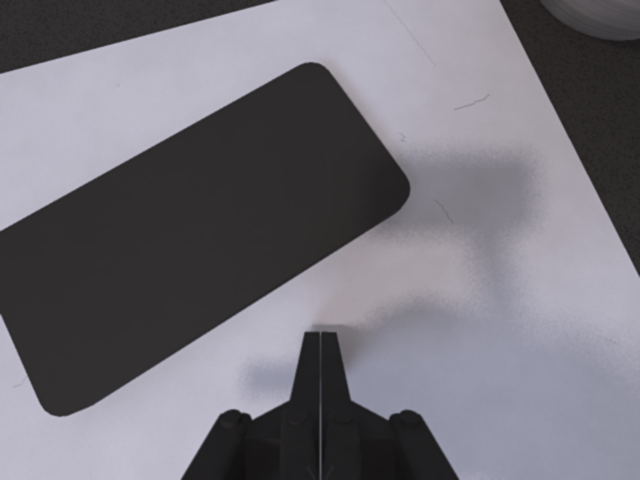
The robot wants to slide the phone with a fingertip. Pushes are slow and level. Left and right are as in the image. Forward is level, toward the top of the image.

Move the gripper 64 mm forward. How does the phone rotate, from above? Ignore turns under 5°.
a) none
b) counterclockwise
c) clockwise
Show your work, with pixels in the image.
The push goes from [320, 357] to [321, 194].
In the image, it goes mostly up.
The center of mass is at [203, 223].
The push's line passes right of the center of mass.
Pushing up, right of the center of mass, turns it counterclockwise.
Answer: b

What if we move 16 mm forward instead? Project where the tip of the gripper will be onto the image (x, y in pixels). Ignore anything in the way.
[320, 312]

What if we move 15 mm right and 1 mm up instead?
[359, 358]

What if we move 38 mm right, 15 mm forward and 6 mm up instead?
[423, 317]

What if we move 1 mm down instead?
[320, 356]
